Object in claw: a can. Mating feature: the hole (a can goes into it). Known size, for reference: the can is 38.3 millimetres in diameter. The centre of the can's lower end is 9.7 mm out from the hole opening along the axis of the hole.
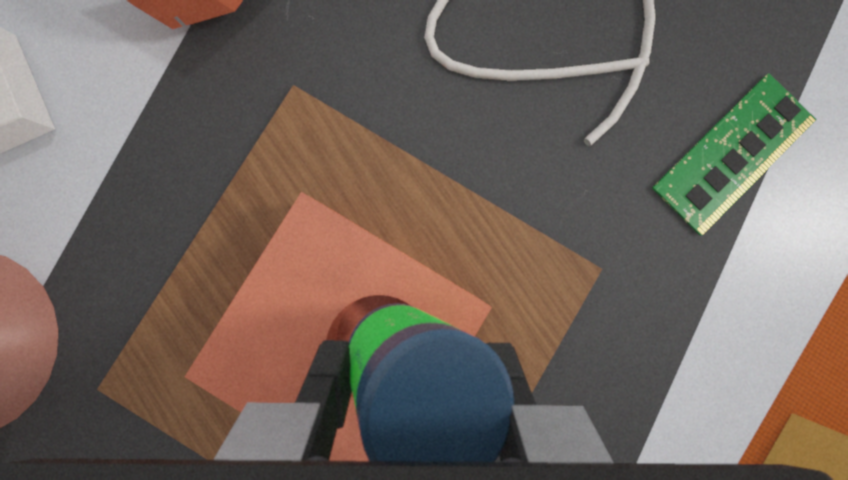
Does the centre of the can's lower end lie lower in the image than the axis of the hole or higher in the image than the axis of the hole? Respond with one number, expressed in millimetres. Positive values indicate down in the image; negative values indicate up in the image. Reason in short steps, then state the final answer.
Leading end at (394, 350), hole at (378, 349)
Gap along the axis ≈ 9.7 mm
Pushed straight in, it lands at (396, 344)
Its miss has a component of 4.4 px up in the image
Scale that way ≈ 2.33 px/mm
Offset = 4.4 / 2.33 = 1.9 mm
=> -1.9

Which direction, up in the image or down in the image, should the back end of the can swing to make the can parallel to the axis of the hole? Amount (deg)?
Down, 1°

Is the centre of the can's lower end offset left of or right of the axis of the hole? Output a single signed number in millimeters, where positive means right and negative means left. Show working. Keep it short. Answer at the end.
Leading end at (394, 350), hole at (378, 349)
Gap along the axis ≈ 9.7 mm
Pushed straight in, it lands at (396, 344)
Its miss has a component of 17.4 px right
Scale that way ≈ 2.3 px/mm
Offset = 17.4 / 2.3 = 7.6 mm
=> +7.6

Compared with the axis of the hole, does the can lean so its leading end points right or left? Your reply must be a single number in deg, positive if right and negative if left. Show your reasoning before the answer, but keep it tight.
Leading end at (394, 350)
50 mm back along its center line: (427, 393)
If it were straight, that would be at (379, 398)
The difference has a component of 47.7 px right
At about 3.74 px/mm, that's 47.7 / 3.74 = 12.8 mm
Its back end leans asin(12.8 / 50) = 15° that way, so its leading end points left
=> -15
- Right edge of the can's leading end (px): (434, 347)
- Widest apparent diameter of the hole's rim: 109 px
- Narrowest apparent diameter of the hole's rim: 107 px
